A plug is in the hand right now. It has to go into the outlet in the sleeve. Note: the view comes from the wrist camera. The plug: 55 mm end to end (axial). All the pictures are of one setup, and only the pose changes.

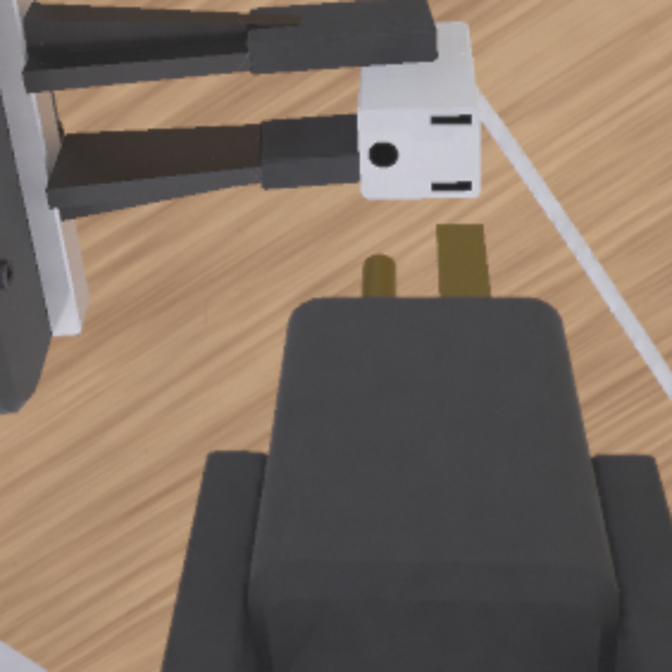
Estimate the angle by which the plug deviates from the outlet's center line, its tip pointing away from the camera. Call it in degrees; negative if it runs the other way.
0.0

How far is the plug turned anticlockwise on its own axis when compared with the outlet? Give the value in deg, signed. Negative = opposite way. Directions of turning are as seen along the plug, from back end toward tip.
0.0
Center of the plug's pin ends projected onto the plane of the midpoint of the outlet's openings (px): (419, 154)

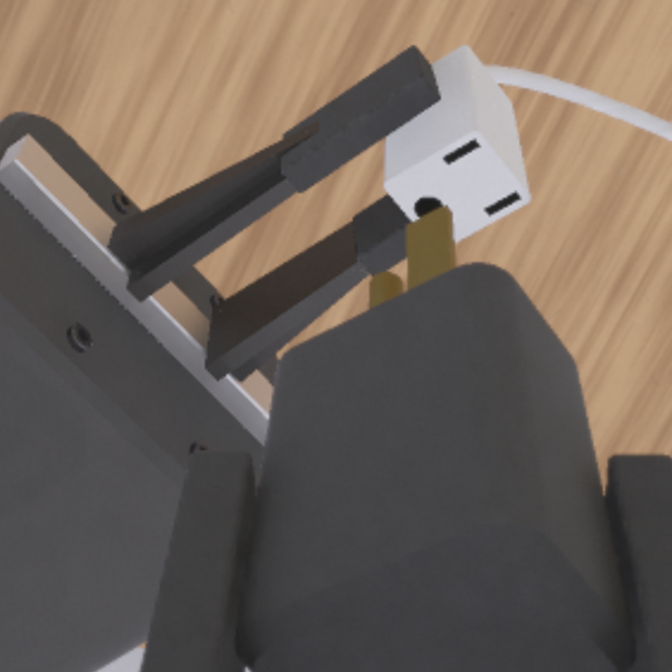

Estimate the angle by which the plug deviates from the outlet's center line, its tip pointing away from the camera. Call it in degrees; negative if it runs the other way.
0.0

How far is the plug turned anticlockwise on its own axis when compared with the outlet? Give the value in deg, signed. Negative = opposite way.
-2.5
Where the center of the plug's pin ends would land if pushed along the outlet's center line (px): (419, 137)

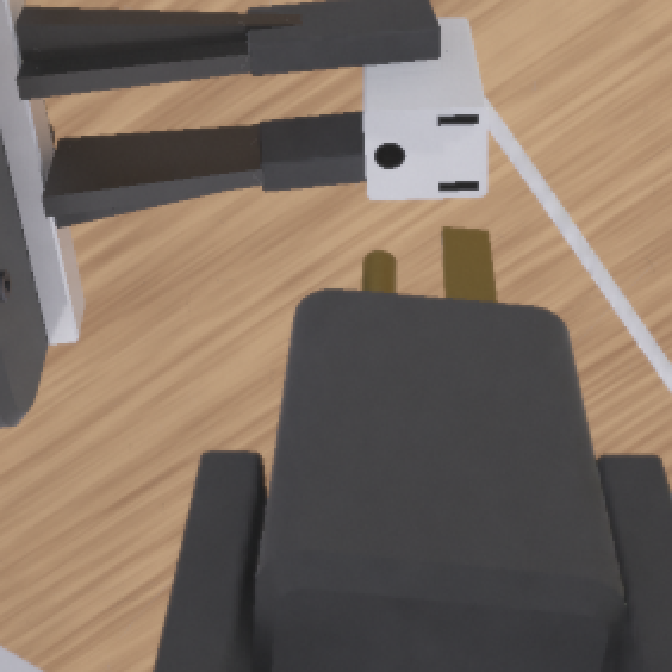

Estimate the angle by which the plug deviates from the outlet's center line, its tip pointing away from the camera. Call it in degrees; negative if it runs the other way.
1.2

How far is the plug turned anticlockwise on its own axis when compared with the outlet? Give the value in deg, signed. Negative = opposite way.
-6.6
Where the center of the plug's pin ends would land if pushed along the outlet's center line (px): (413, 159)
